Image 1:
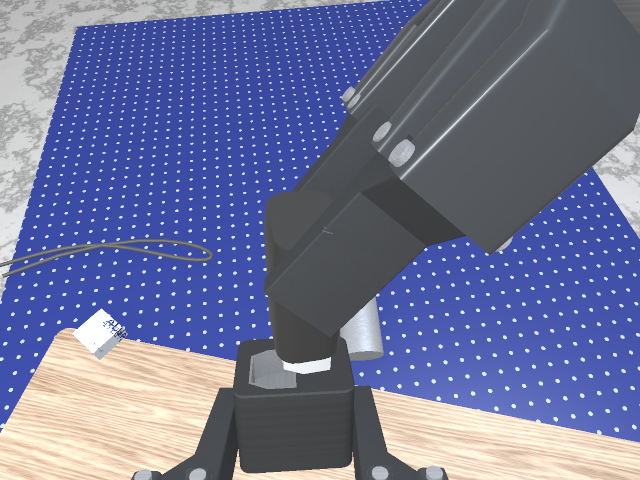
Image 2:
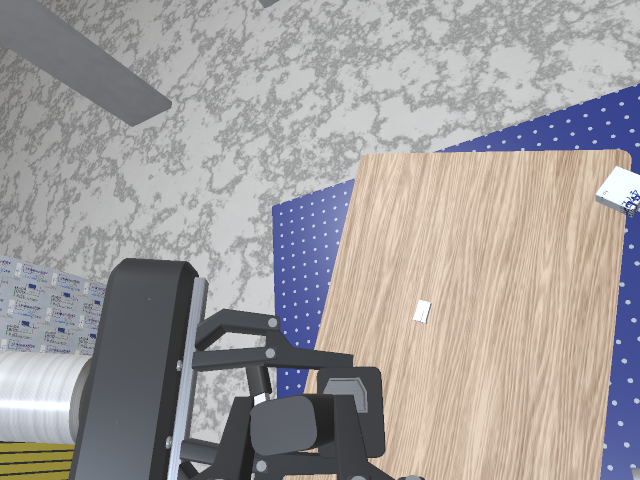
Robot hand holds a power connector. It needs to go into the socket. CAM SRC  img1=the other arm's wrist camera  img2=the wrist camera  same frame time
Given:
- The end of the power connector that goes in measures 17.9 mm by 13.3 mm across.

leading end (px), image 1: (302, 349)
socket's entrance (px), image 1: (272, 368)
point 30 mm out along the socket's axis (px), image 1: (268, 291)
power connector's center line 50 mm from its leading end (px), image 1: (304, 219)
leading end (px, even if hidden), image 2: (321, 418)
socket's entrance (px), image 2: (345, 395)
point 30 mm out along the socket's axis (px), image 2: (349, 393)
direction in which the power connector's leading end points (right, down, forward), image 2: [0.26, 0.30, 0.92]
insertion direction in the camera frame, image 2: [0.00, 0.33, 0.94]
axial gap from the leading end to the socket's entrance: 15.8 mm
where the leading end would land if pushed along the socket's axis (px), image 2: (321, 418)
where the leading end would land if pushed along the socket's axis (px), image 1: (303, 389)
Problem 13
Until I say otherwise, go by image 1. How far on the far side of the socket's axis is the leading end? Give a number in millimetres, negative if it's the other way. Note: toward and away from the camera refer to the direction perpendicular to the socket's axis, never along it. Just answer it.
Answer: -11.2
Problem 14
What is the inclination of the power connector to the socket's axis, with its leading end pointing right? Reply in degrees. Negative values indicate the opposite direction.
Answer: -1
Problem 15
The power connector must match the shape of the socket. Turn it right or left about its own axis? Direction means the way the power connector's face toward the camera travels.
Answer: left
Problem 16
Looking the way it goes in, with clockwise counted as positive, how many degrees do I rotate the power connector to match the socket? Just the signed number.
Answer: +9
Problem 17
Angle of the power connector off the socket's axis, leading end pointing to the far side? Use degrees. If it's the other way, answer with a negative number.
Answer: 15
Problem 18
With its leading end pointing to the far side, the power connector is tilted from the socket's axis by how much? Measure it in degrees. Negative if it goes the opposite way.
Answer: 15
